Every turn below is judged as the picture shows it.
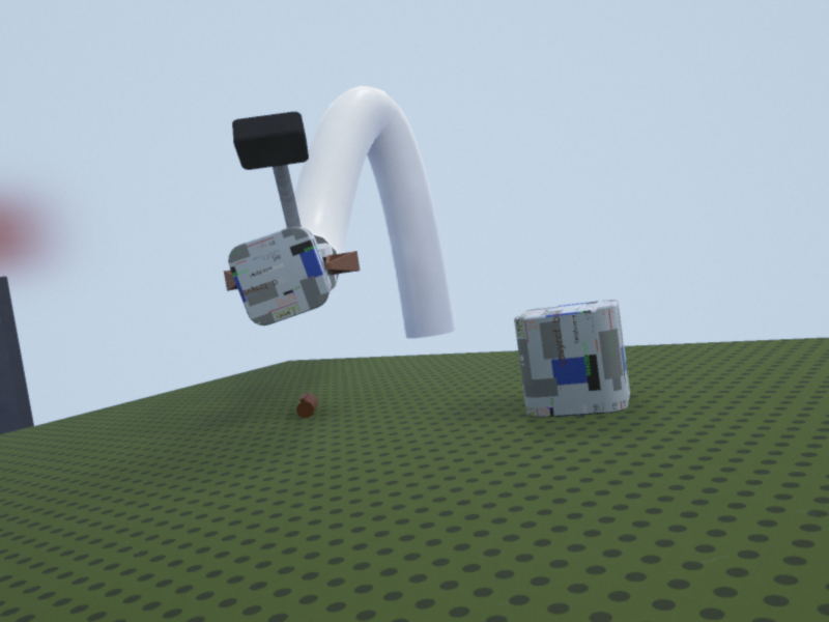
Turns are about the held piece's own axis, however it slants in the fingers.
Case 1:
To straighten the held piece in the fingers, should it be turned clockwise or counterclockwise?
Clockwise
